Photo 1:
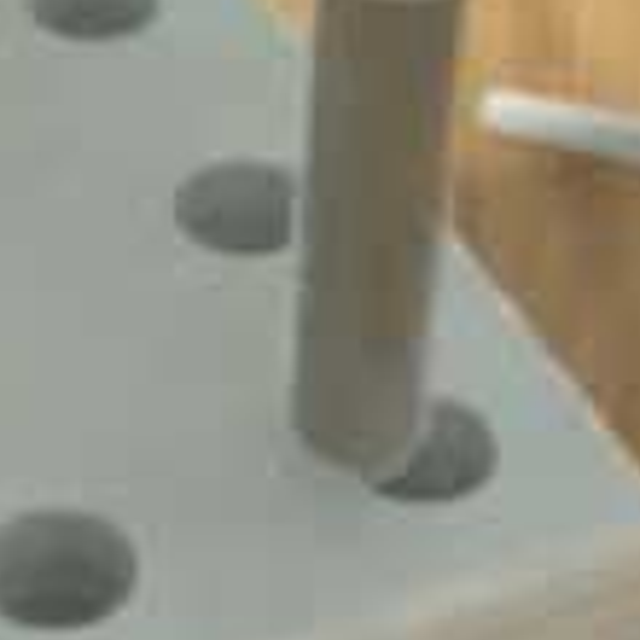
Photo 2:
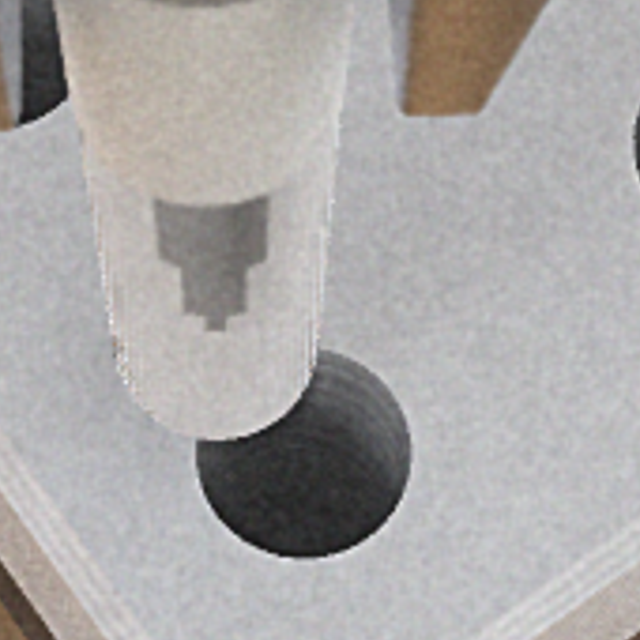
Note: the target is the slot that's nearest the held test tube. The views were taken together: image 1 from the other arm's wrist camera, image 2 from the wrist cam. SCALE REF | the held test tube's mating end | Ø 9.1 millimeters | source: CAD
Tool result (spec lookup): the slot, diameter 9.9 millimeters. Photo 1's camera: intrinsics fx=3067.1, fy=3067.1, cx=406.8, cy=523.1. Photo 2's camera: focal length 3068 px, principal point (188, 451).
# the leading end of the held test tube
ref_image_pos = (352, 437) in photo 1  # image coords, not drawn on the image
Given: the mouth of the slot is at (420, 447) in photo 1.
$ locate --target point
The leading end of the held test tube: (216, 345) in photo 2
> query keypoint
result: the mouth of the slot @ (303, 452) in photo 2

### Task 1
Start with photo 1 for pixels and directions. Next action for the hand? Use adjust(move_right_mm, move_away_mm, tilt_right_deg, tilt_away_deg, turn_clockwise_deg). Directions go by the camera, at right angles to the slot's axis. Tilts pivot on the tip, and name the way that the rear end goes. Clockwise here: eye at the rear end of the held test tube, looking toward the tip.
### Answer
adjust(4.3, 3.7, 0, 0, 0)

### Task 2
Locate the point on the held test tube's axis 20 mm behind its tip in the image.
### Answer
(373, 188)

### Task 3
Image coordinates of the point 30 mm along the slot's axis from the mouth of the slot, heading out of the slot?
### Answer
(462, 70)

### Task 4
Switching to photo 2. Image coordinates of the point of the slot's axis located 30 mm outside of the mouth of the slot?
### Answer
(317, 278)

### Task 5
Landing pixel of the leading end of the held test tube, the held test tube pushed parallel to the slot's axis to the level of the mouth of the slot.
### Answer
(217, 366)

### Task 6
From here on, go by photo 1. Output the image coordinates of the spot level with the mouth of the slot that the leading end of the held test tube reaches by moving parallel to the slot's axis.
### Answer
(348, 481)
